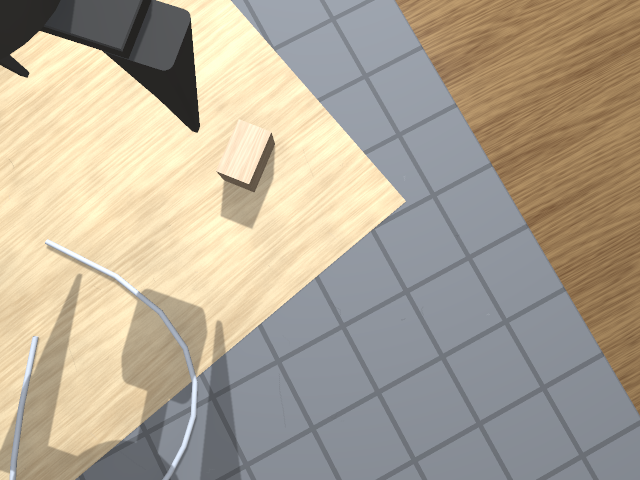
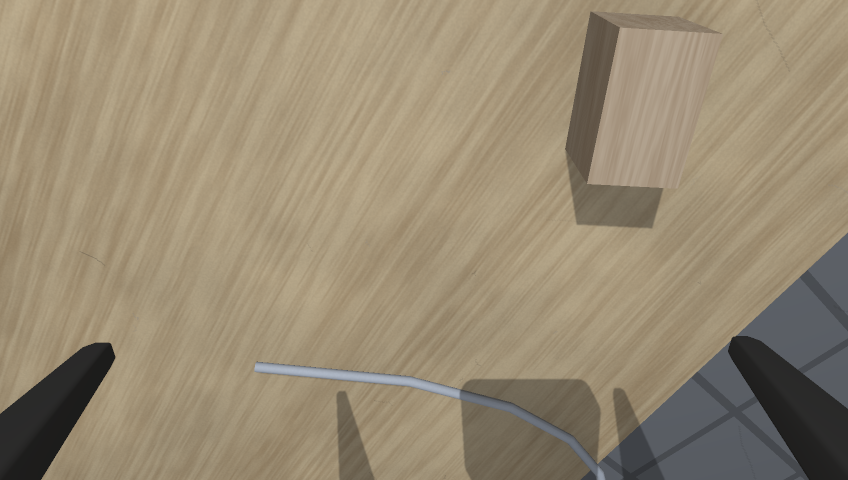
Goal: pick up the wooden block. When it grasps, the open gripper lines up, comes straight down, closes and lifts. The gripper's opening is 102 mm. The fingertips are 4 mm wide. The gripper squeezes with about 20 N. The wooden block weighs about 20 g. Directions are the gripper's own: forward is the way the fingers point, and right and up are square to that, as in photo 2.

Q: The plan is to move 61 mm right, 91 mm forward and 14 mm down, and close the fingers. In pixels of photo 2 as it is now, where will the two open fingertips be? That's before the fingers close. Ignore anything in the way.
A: [453, 195] and [777, 192]

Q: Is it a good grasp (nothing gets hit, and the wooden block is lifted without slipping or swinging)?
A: No.

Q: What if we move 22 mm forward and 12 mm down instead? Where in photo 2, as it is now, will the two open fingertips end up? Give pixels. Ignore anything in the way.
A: [176, 326] and [666, 321]

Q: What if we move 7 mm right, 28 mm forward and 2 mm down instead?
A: [208, 270] and [697, 266]
